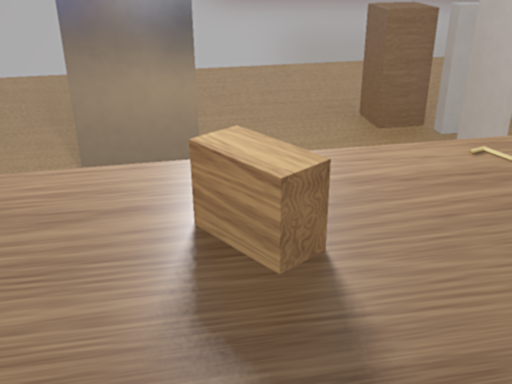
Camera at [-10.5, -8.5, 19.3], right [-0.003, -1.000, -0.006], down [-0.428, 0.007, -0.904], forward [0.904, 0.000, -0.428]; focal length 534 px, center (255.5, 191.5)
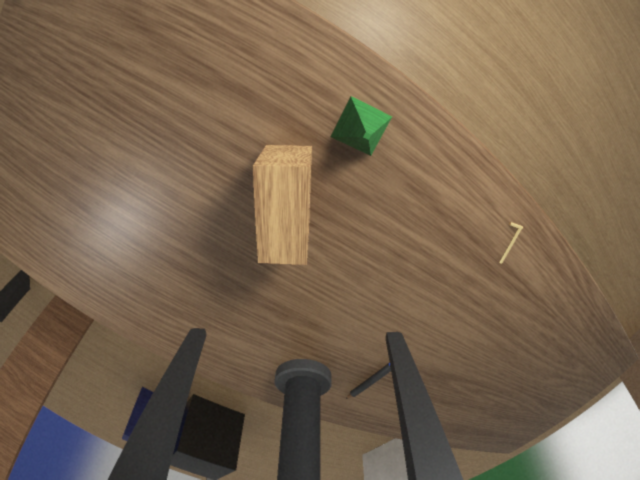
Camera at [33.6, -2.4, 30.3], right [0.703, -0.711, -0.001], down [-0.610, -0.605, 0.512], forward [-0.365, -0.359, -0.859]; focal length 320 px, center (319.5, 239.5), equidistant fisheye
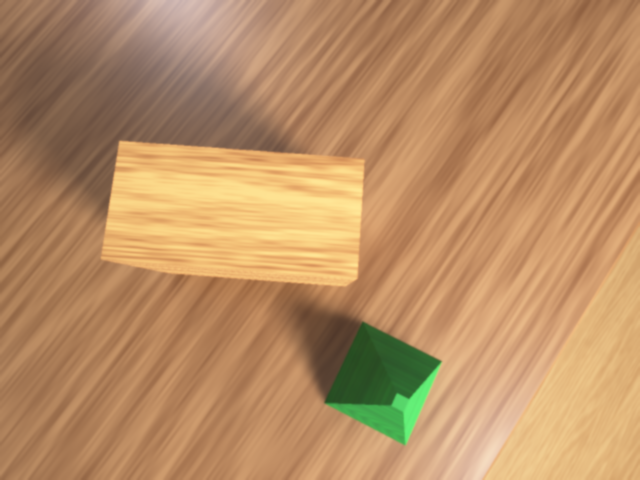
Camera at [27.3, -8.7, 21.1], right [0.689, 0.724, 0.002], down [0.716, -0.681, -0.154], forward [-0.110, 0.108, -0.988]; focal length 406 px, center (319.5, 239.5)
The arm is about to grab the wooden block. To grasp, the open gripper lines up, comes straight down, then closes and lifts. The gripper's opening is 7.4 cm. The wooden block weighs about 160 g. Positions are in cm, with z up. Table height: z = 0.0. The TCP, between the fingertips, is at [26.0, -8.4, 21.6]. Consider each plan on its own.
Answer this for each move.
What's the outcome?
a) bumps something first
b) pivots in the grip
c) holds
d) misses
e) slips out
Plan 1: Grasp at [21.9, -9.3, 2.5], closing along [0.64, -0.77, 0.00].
c
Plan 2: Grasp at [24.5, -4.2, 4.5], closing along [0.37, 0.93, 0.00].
a
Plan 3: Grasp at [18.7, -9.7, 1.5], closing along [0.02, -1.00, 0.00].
e
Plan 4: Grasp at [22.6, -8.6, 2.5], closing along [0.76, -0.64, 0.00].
c
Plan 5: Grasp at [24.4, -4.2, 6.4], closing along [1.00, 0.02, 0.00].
e
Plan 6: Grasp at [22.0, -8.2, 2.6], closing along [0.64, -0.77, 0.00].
c
